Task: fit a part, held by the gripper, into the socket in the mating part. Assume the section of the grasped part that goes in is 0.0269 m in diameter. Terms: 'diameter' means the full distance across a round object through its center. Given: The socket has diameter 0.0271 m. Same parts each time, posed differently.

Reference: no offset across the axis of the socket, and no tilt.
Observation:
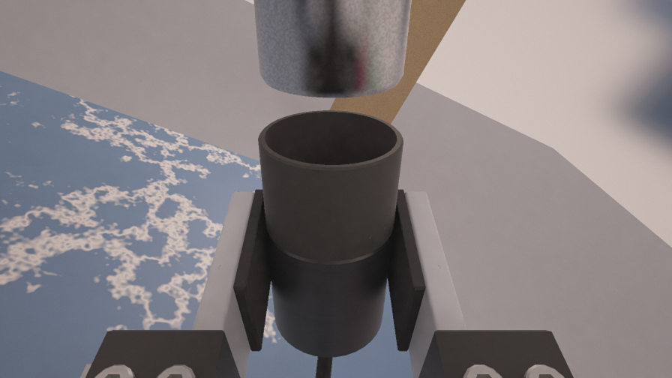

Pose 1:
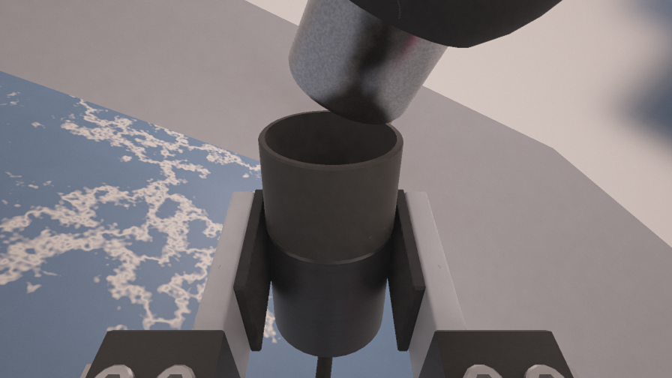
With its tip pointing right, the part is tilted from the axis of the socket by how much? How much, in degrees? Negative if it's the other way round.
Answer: -22

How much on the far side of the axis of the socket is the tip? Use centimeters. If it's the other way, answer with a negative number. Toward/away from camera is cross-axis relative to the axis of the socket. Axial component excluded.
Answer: +0.73

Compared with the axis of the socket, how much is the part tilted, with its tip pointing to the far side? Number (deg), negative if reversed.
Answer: +15

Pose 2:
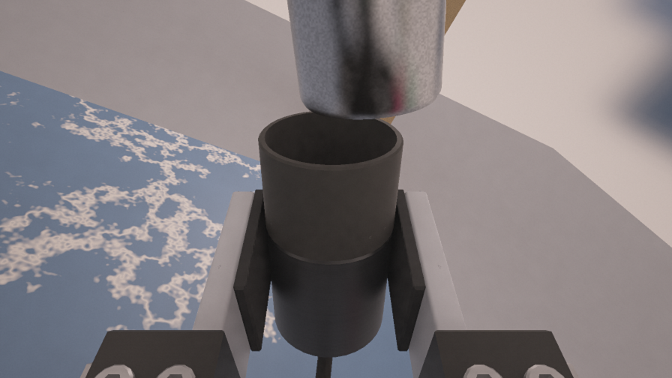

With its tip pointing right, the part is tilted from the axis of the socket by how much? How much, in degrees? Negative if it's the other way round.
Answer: +6

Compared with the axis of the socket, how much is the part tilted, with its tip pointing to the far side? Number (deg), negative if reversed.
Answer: 0

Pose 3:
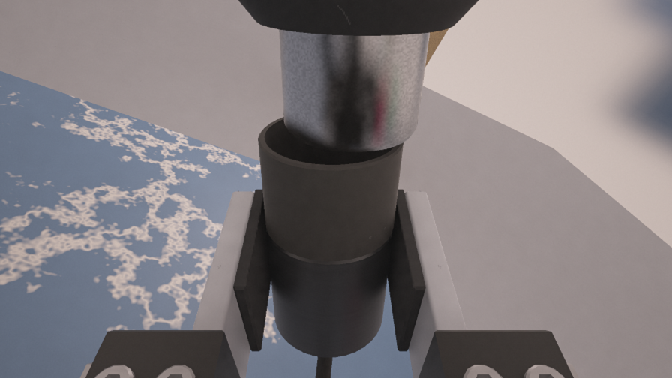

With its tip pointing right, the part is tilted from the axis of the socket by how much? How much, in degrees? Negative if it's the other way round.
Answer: 0

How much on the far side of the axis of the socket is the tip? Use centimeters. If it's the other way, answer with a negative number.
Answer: +0.09

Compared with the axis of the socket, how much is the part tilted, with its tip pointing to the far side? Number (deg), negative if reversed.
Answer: 0

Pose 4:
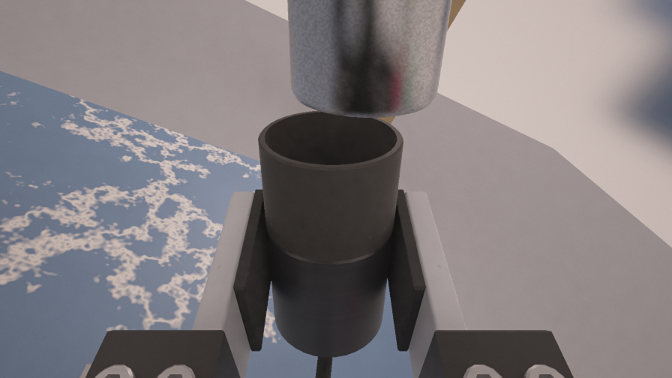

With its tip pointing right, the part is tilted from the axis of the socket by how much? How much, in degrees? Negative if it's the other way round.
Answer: 0

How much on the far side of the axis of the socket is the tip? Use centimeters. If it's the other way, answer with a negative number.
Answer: -0.21

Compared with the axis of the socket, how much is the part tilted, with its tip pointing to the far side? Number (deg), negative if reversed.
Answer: 0

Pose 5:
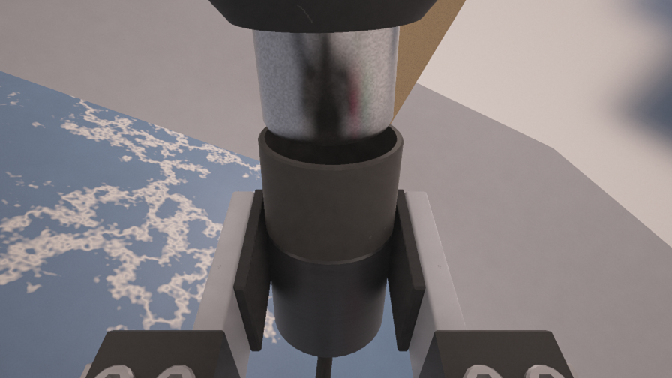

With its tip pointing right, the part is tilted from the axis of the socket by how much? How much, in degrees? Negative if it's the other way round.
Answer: +2

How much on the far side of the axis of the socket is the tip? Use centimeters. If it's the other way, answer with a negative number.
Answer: +0.27

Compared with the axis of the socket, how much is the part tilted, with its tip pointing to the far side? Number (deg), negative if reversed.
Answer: +2

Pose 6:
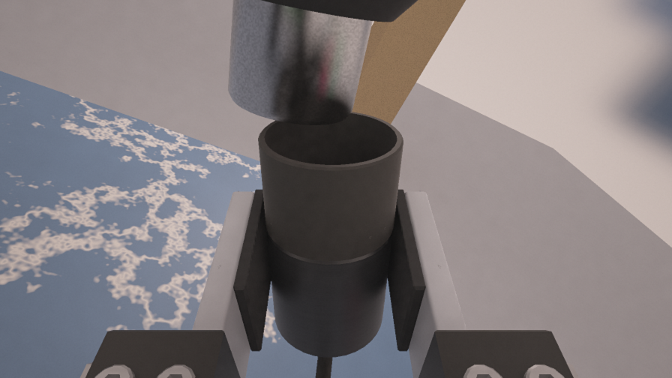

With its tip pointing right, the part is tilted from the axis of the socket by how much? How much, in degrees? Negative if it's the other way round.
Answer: -10

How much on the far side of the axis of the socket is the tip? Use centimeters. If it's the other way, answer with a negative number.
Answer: +0.78

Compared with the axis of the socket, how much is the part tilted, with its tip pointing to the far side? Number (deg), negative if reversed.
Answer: -1
